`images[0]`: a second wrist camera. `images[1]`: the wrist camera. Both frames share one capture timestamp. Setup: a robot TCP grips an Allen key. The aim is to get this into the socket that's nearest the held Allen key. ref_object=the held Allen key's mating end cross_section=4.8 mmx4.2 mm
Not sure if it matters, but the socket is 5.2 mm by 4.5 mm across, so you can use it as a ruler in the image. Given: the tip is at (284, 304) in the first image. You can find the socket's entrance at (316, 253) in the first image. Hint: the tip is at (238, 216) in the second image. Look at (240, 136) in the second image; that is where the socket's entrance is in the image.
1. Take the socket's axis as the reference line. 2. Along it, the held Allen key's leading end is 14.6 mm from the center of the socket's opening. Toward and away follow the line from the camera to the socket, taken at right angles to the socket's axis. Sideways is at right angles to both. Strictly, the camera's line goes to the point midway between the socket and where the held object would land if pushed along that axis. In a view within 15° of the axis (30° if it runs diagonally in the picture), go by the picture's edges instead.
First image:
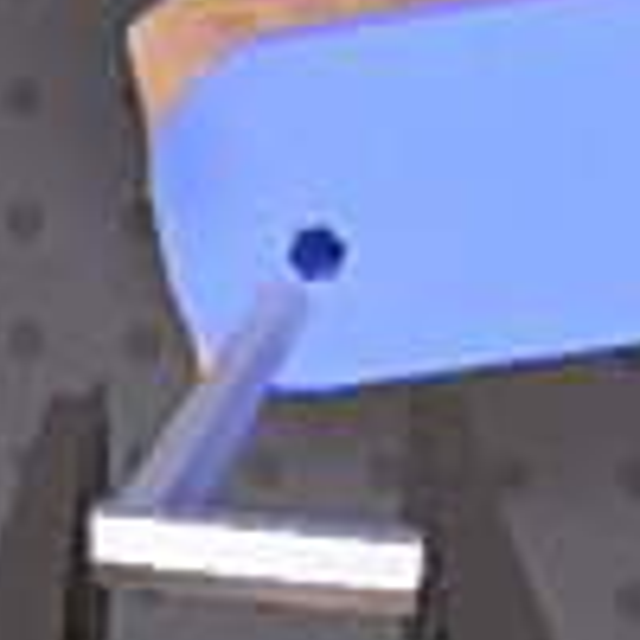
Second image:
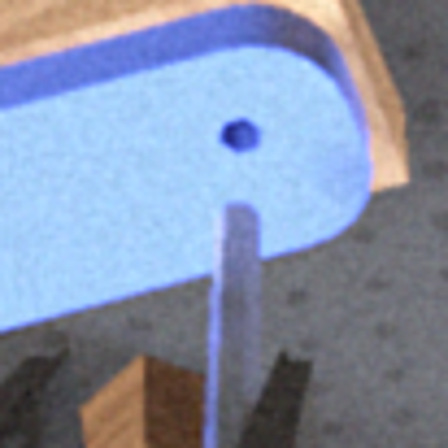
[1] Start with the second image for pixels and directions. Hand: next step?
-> Roll the Allen key 13° anticlockwise, as seen from its rear end. Then slide it straight in.
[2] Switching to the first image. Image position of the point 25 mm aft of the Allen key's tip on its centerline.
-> (215, 414)
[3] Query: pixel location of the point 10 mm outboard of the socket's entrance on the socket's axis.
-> (295, 288)
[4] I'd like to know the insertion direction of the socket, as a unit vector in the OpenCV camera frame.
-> [0.19, -0.27, 0.94]
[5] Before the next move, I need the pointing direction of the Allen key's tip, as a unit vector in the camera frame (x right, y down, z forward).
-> [0.19, -0.27, 0.94]
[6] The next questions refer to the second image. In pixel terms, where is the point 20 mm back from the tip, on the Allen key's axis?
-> (234, 341)
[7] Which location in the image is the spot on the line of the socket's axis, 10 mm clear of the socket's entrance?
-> (239, 189)
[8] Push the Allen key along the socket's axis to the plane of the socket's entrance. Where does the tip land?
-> (241, 137)
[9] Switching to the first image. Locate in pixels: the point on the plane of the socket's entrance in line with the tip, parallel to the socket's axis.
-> (316, 252)
